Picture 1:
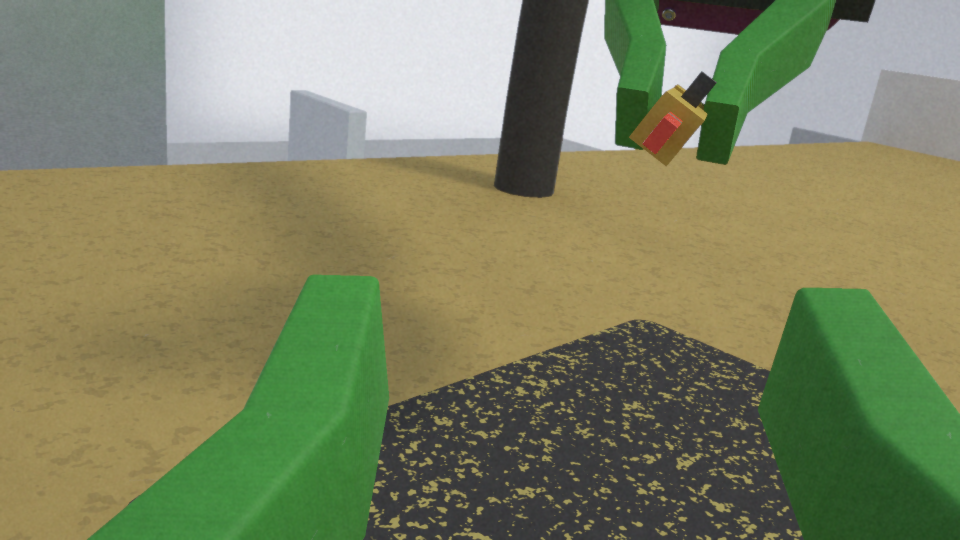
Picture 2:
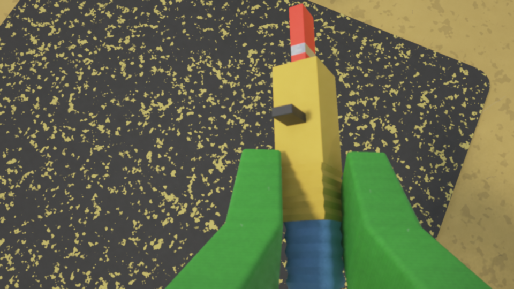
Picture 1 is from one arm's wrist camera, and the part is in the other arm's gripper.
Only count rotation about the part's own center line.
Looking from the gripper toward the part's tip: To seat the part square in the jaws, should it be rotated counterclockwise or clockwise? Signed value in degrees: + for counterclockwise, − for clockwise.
-28
